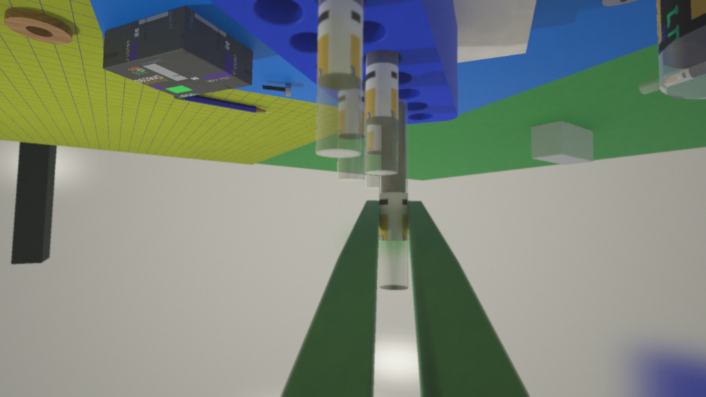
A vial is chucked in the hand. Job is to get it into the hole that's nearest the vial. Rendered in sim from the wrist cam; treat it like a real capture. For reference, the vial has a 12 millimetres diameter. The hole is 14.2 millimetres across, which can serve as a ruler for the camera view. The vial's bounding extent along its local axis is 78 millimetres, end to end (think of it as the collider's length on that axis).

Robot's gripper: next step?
Move the vial 1 mm to the right. Then push it straight in.

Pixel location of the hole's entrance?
(395, 79)

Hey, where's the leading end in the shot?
(393, 102)

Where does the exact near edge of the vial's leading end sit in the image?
(393, 98)

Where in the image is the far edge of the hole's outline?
(395, 85)

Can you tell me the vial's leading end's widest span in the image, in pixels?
25 px

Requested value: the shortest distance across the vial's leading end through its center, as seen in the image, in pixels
8 px

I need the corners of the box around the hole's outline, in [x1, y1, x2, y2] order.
[378, 72, 412, 85]

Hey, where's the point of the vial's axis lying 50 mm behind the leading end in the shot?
(393, 219)

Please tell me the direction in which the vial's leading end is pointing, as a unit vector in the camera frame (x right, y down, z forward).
[0.00, -1.00, 0.06]

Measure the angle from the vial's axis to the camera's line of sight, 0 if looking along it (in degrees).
71°

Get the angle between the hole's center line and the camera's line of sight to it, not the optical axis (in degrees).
68°

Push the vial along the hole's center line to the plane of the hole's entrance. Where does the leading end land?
(393, 79)

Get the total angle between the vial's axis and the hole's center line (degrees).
1°
